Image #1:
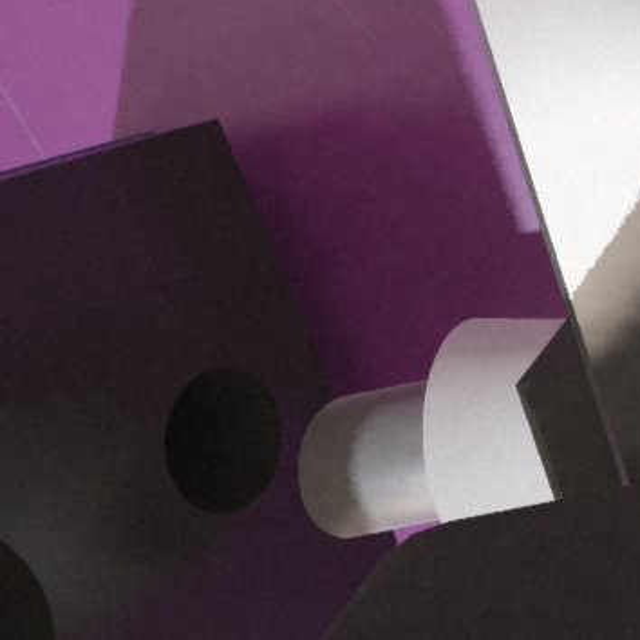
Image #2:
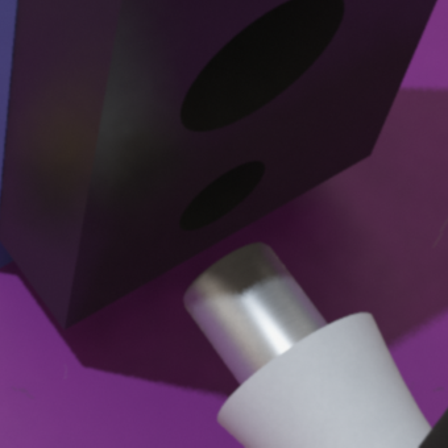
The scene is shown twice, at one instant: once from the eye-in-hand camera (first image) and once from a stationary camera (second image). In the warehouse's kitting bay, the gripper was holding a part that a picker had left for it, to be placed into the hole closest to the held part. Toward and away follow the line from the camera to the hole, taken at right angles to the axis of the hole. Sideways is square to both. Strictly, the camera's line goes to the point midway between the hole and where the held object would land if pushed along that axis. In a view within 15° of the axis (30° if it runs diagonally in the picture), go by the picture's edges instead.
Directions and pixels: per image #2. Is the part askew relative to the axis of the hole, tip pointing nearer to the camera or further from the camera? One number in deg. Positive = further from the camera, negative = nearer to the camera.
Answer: -1
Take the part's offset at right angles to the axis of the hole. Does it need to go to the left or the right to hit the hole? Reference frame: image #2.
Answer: right
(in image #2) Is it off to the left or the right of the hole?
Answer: left
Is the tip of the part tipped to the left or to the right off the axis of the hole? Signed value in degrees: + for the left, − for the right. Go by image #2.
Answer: -2
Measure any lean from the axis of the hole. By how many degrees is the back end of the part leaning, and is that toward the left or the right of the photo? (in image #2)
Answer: 2°, toward the left.
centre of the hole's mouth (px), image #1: (227, 438)
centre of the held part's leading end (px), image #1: (343, 466)
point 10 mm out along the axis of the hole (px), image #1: (309, 420)
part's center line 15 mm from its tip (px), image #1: (467, 441)
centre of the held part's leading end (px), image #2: (224, 273)
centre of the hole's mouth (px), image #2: (222, 196)
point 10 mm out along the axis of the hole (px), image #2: (262, 245)
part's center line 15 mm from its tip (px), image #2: (283, 353)
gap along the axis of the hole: 10.4 mm
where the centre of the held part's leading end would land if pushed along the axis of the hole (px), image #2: (184, 221)
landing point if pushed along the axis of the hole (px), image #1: (261, 483)
